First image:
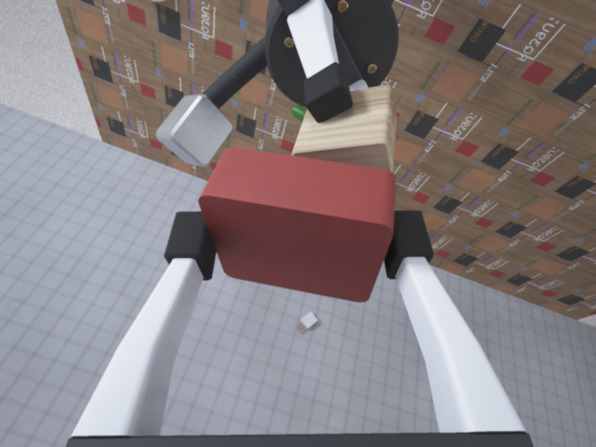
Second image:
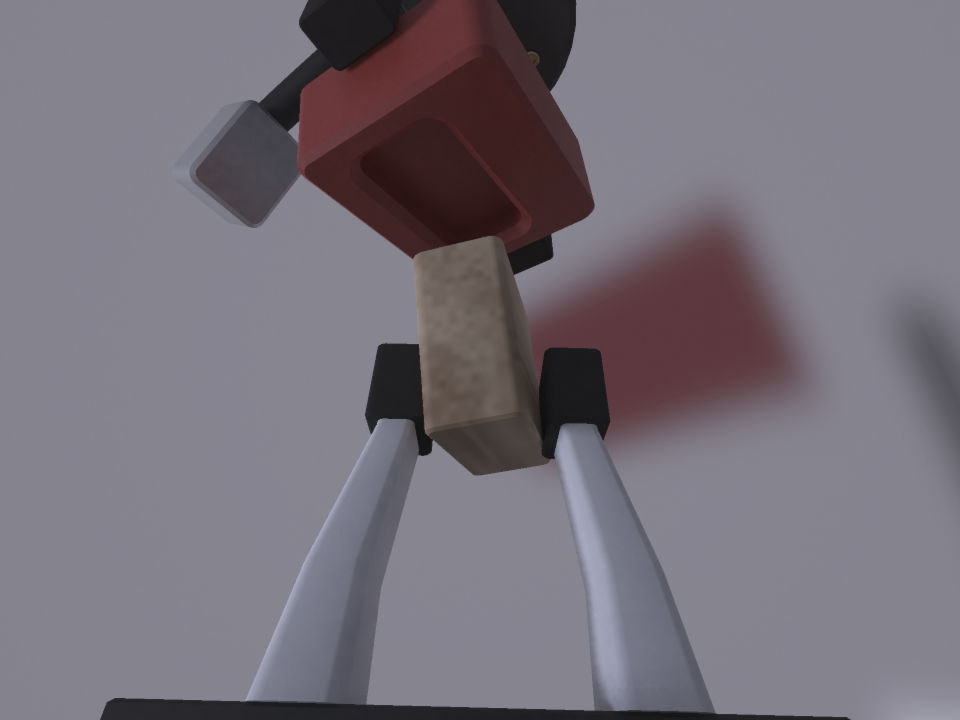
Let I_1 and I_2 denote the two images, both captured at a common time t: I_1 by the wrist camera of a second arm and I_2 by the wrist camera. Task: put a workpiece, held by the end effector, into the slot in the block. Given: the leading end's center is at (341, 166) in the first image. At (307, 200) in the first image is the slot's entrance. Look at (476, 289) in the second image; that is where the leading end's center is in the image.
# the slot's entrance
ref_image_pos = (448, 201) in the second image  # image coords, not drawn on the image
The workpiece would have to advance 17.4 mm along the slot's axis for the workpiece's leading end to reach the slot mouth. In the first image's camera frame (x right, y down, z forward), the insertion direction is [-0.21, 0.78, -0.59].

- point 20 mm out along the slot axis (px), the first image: (318, 159)
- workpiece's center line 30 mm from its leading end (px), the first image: (351, 116)
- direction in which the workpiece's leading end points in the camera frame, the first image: [-0.21, 0.78, -0.59]
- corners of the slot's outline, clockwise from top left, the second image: (352, 170), (435, 119), (528, 226), (457, 259)
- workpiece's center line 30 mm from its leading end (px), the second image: (493, 425)
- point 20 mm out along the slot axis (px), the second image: (456, 280)
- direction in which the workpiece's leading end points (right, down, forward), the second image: [-0.11, -0.90, 0.43]
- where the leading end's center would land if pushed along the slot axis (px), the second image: (468, 224)
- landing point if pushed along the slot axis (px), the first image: (334, 203)
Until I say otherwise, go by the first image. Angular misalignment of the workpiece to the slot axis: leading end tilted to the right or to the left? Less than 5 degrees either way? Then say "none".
none
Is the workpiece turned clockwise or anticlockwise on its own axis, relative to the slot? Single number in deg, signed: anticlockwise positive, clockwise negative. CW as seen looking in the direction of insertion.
-18
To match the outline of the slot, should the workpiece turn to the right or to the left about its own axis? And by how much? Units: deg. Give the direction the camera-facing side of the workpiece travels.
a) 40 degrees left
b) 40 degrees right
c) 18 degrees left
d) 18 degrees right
d
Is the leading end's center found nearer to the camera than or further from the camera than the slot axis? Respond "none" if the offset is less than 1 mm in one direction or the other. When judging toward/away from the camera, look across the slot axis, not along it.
nearer
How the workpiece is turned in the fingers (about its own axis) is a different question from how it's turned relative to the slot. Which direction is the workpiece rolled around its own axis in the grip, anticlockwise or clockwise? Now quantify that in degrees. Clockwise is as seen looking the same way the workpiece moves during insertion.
anticlockwise, 13 degrees
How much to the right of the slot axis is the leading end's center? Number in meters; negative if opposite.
+0.009
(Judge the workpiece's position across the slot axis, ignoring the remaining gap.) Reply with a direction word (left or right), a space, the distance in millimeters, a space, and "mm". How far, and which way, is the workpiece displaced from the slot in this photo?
right 9 mm
